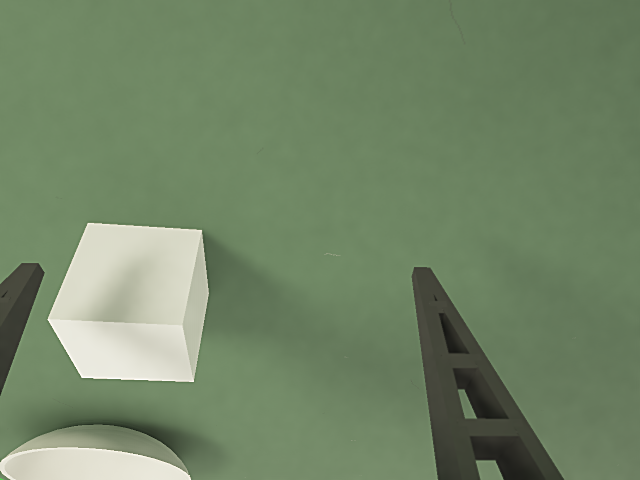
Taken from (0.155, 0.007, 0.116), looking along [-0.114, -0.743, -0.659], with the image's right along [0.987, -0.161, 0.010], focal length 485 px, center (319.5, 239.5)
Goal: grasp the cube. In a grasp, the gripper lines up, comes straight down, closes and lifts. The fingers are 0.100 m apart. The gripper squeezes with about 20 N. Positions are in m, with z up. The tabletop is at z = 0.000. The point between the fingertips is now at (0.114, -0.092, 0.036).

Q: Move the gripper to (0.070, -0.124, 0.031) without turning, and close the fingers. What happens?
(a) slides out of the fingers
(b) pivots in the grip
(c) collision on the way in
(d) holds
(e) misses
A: d

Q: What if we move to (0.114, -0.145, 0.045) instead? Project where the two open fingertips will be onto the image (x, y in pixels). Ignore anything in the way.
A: (123, 385) and (419, 386)

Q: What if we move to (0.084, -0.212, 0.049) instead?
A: (127, 464) and (353, 463)

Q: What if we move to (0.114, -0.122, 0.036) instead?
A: (96, 325) and (413, 327)

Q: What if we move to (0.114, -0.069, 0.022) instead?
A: (9, 171) and (404, 177)
